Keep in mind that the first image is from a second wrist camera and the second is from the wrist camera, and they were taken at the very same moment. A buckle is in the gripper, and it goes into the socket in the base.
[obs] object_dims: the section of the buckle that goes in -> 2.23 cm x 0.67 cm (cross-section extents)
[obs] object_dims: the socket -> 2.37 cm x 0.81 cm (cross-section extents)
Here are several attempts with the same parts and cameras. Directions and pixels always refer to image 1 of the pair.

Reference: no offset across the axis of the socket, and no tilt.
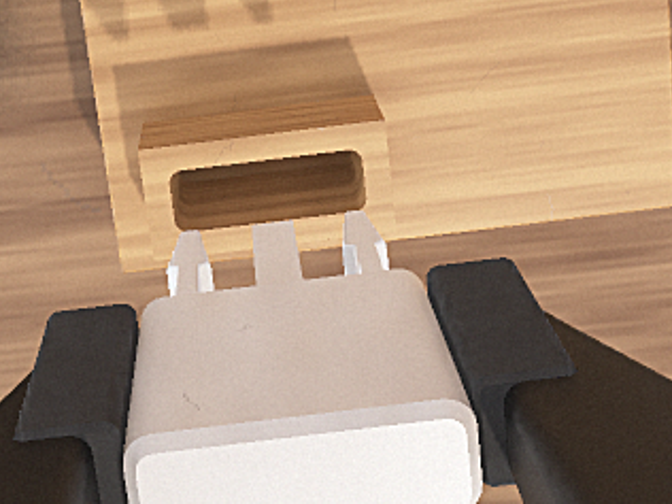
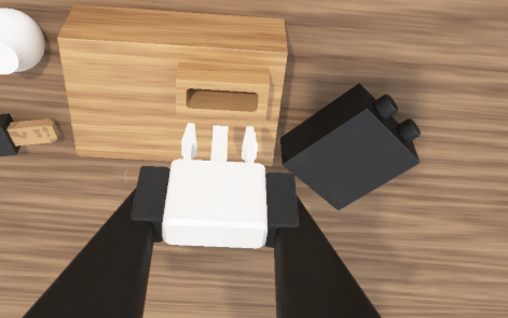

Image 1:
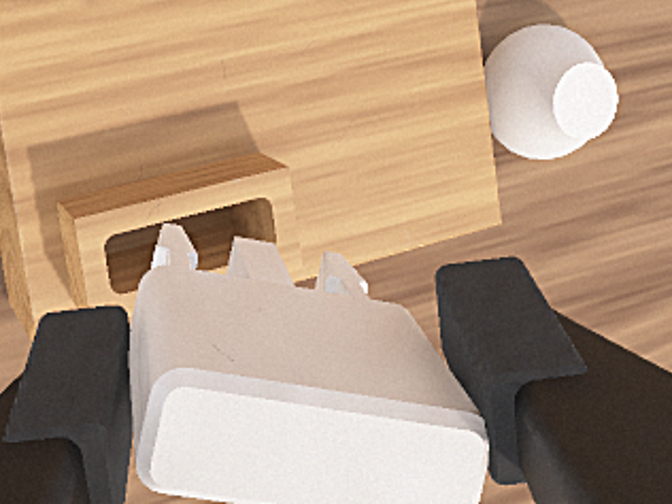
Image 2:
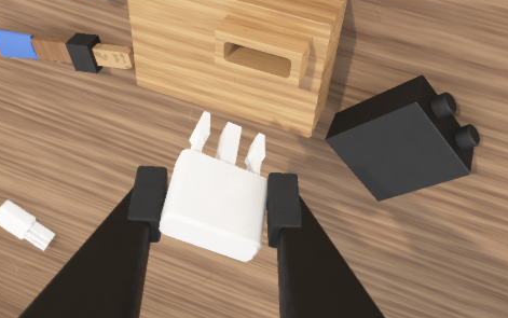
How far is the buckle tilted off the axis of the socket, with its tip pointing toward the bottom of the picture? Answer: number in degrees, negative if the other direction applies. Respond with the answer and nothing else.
-3

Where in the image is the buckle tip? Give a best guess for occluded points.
(247,267)

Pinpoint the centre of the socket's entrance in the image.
(193,244)

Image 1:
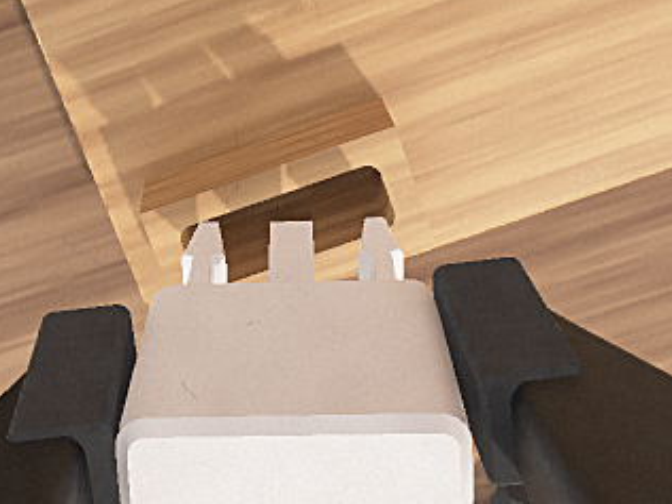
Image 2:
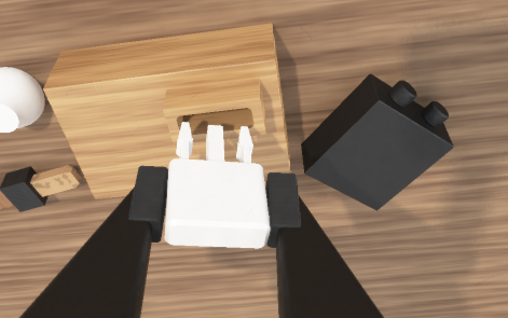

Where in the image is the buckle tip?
(292,248)

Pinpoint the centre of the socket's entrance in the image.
(287,227)

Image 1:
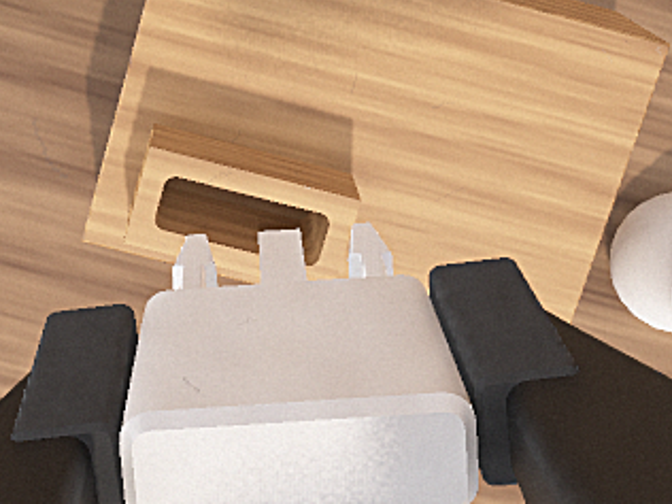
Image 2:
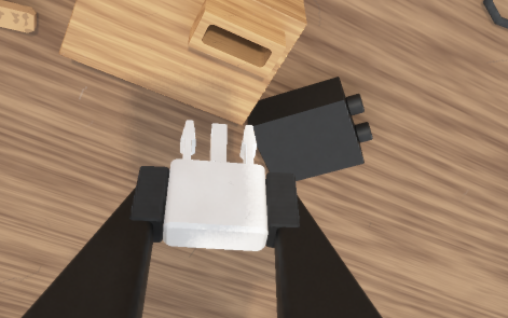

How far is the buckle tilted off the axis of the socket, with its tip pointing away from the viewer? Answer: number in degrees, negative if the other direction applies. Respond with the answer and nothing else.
+2

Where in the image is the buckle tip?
(281,258)

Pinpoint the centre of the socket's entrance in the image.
(242,221)

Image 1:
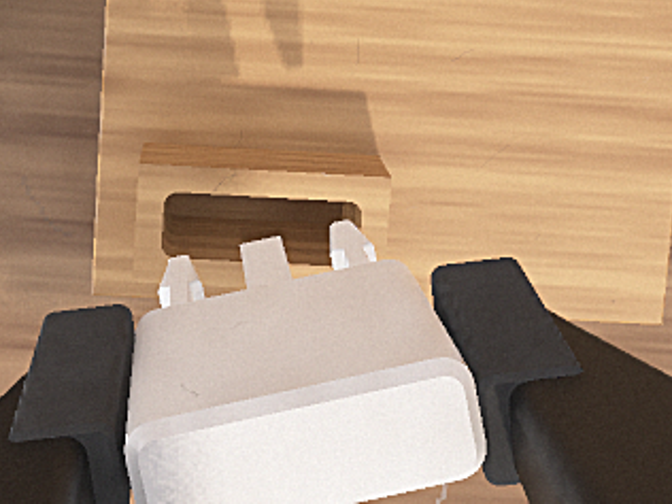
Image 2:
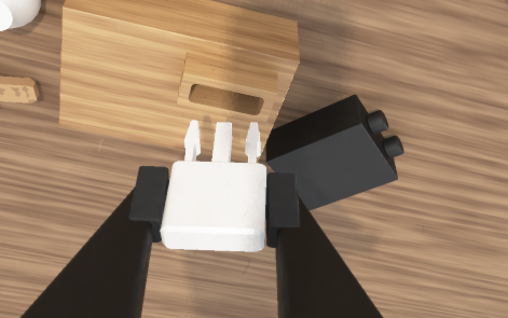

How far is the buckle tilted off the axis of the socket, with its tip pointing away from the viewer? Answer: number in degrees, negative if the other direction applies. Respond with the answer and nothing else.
0

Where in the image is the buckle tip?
(265,267)

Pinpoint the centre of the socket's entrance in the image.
(261,229)

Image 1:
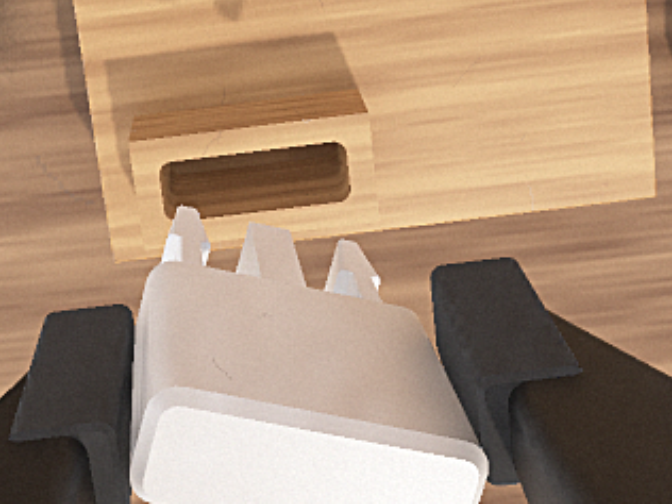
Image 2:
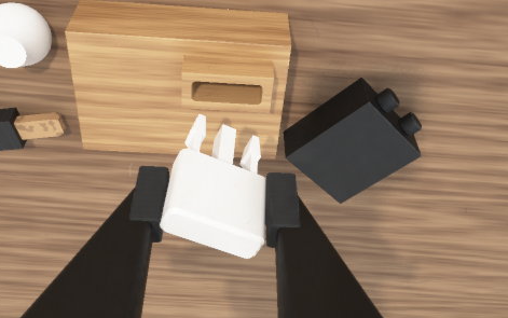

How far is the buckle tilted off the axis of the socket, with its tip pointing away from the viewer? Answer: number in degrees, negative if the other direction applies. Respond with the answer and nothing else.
0

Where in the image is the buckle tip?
(261,252)

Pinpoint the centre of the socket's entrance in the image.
(255,182)
